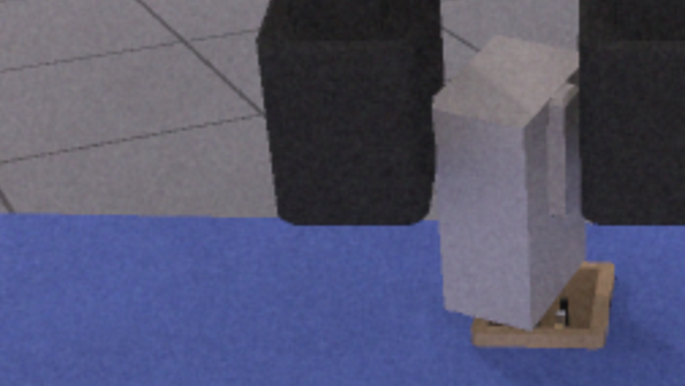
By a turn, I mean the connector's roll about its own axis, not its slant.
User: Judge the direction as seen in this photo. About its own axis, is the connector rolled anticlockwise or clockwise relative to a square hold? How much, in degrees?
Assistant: 23 degrees clockwise

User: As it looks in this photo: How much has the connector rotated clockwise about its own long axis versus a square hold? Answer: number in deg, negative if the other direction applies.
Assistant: 23

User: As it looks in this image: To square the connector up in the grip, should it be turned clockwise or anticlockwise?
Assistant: anticlockwise

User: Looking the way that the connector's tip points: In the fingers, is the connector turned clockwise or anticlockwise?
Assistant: clockwise
